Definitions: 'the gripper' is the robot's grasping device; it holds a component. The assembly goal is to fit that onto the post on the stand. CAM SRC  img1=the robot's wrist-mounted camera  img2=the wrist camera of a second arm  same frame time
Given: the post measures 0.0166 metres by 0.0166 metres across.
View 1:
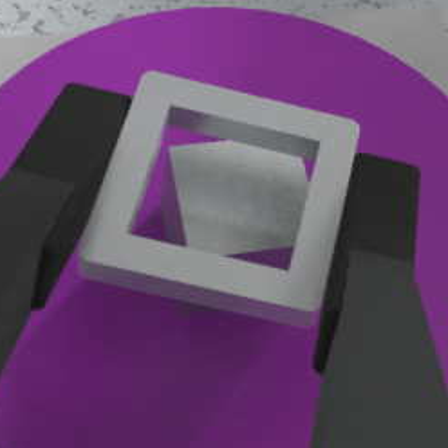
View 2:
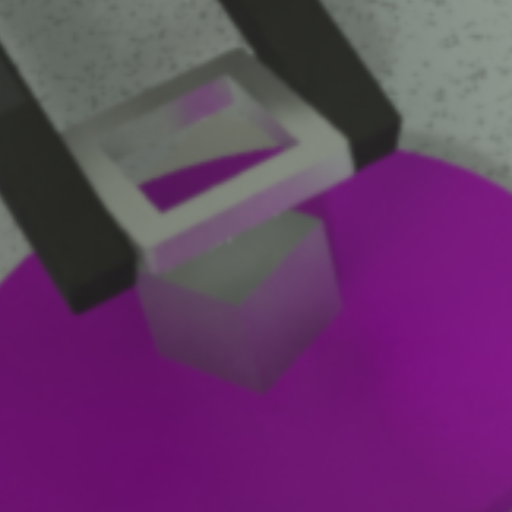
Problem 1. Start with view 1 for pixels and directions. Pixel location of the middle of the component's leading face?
(224, 205)
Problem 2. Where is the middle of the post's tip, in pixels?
(245, 193)
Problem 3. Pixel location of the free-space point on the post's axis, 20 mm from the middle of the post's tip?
(265, 100)
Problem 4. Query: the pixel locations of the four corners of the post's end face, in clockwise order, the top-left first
(168, 146), (295, 133), (323, 242), (189, 259)
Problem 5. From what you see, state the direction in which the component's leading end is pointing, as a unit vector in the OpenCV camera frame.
[-0.24, 0.62, 0.74]
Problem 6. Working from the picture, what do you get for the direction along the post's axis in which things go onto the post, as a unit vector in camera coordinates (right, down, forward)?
[-0.24, 0.62, 0.74]
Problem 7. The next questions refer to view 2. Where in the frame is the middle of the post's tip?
(226, 243)
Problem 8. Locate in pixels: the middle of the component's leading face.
(203, 170)
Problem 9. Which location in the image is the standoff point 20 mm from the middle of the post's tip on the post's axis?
(187, 108)
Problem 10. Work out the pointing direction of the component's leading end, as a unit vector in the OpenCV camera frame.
[0.15, 0.72, 0.68]
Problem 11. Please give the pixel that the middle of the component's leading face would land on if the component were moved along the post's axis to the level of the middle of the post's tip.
(215, 211)
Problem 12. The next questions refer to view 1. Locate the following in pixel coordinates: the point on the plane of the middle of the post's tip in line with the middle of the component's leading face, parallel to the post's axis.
(218, 232)
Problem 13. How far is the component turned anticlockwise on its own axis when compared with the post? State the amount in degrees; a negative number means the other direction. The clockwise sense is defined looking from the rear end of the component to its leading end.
-24
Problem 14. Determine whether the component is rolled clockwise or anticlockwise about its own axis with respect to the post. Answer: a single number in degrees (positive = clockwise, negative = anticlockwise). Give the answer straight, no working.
+24
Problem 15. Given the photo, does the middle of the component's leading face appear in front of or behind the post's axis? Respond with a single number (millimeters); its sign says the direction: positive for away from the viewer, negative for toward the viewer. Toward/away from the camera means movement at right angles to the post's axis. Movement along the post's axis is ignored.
-6
